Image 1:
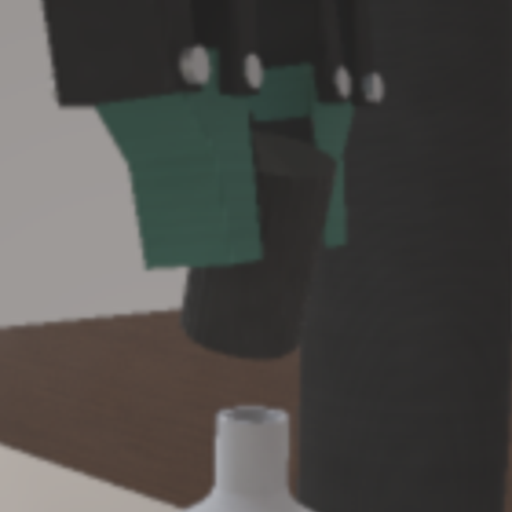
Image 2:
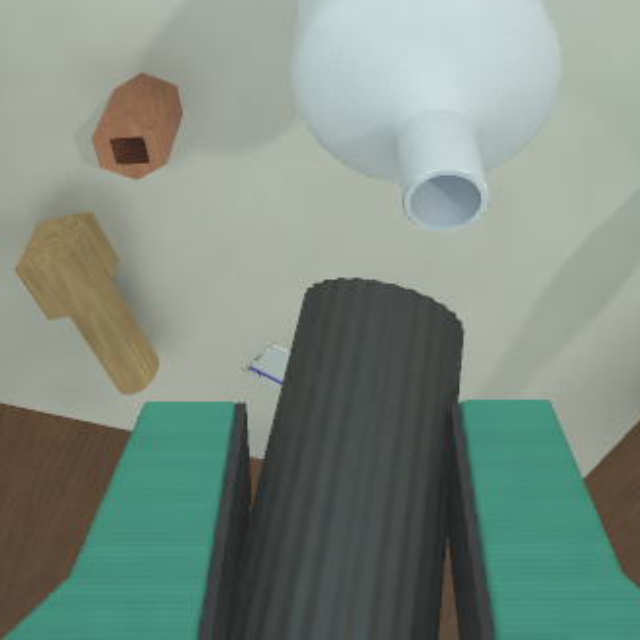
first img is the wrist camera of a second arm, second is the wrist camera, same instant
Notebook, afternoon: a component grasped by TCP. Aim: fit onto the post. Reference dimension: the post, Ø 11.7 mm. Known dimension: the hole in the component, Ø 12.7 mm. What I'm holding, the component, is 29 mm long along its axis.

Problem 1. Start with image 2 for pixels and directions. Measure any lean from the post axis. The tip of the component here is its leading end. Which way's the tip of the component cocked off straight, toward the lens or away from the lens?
Toward
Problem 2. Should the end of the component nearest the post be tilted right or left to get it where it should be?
left
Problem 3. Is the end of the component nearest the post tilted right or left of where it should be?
right
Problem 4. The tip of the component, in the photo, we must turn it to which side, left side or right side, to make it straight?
left
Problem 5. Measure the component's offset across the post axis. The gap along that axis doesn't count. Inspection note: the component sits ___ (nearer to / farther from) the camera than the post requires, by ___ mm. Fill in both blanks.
Farther from, 1 mm
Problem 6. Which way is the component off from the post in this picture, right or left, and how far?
Left, 9 mm
